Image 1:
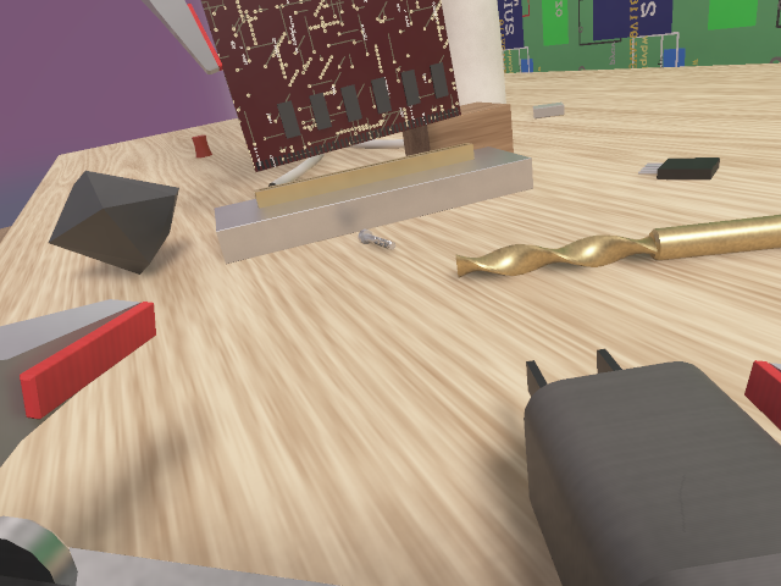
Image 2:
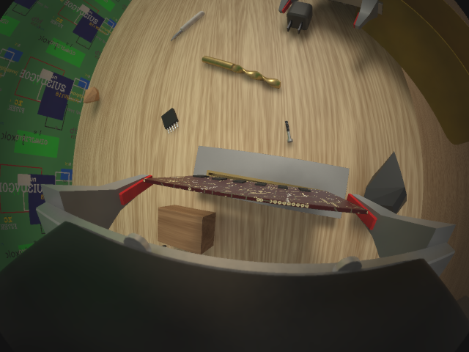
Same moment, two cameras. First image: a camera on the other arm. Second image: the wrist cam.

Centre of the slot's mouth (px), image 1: [366, 166]
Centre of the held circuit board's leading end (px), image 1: [362, 142]
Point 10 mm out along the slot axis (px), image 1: [362, 143]
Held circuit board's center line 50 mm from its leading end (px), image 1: [332, 20]
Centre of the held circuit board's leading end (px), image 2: [261, 183]
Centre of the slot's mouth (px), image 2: [263, 183]
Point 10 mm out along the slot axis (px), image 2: [261, 183]
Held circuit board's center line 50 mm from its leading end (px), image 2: [250, 192]
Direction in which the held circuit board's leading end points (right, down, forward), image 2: [0.25, -0.03, 0.97]
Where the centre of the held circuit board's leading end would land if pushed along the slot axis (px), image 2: [263, 183]
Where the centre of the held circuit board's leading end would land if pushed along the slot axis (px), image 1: [366, 166]
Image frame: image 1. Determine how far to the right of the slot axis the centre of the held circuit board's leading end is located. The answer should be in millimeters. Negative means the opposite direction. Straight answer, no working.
0.0
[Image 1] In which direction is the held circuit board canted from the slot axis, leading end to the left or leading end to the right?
Right
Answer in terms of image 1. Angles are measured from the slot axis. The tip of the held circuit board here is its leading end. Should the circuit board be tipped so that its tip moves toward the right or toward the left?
Its tip should move toward the left.
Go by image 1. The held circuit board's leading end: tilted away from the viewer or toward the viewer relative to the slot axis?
Toward
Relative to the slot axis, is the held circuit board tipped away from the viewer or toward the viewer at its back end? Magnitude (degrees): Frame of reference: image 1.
Away, 3 degrees
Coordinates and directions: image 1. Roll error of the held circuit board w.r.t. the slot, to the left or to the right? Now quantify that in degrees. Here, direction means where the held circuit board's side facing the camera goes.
Right, 3 degrees
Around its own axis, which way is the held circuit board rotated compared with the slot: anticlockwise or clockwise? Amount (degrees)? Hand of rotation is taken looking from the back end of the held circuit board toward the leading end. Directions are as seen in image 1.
Anticlockwise, 3 degrees
